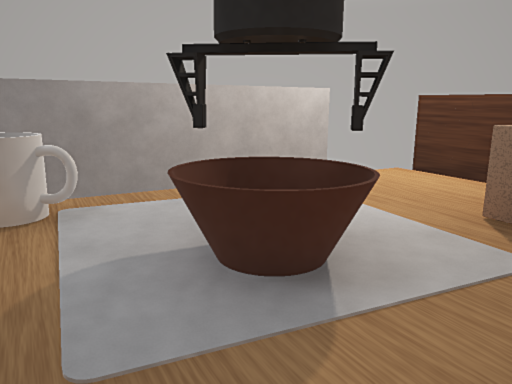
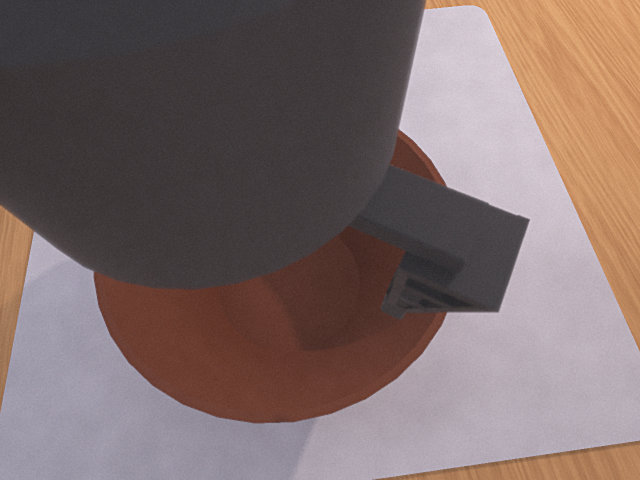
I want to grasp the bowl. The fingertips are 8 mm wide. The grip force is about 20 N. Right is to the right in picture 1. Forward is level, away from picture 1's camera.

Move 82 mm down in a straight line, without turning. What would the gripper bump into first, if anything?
The bowl
